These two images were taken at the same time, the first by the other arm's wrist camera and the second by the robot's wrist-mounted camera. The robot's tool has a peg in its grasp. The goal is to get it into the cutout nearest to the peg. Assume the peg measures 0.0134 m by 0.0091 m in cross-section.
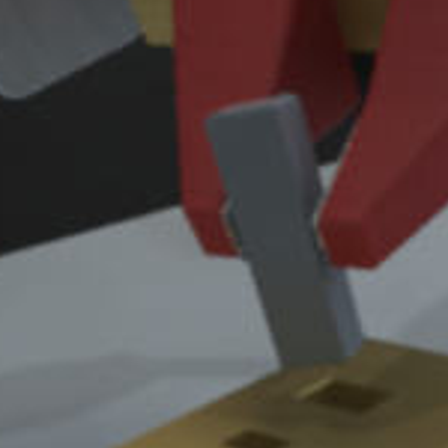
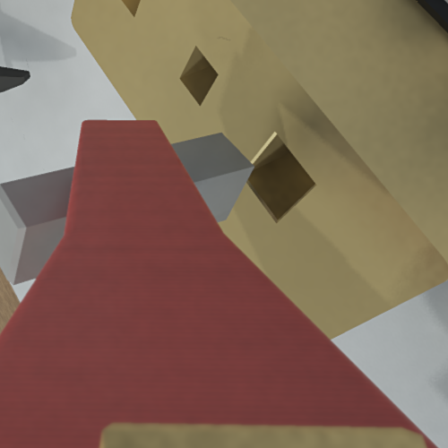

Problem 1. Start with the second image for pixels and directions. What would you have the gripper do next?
Swing the peg's back end 8 deg down in the image and 9 deg away from the camera, pivoting on its tip. Twist it 15 deg clockwise, as seen from its back end. Shift the peg 4 mm down in the image. Then push it straight in.
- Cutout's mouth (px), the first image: (345, 395)
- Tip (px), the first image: (324, 358)
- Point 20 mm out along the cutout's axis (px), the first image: (338, 292)
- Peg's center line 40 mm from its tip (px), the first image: (258, 134)
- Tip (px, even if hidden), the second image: (227, 175)
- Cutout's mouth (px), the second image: (275, 179)
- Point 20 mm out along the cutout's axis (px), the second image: (187, 222)
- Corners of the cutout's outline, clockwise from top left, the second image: (275, 134), (314, 184), (276, 220), (242, 175)
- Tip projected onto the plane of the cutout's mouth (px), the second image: (263, 158)
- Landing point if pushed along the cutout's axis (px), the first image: (327, 401)
